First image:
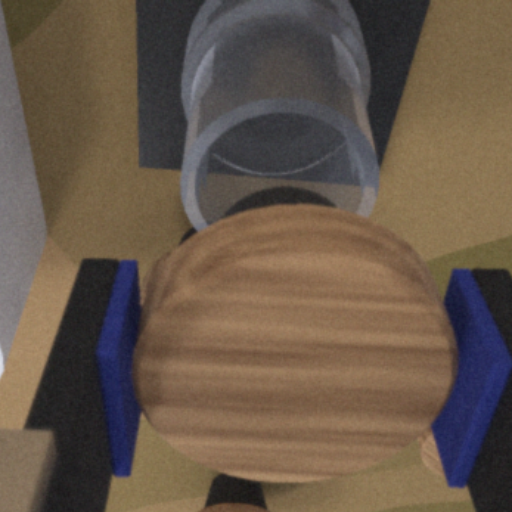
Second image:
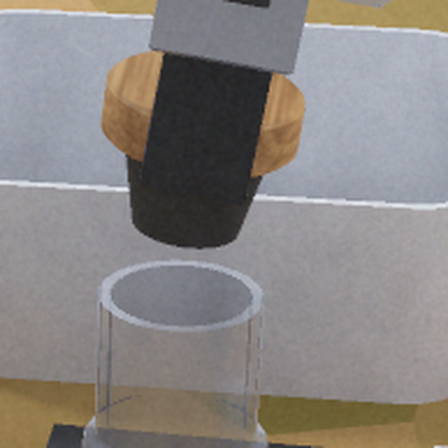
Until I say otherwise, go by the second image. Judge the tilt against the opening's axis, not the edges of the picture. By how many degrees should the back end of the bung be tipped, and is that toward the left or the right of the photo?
5.8°, toward the left.
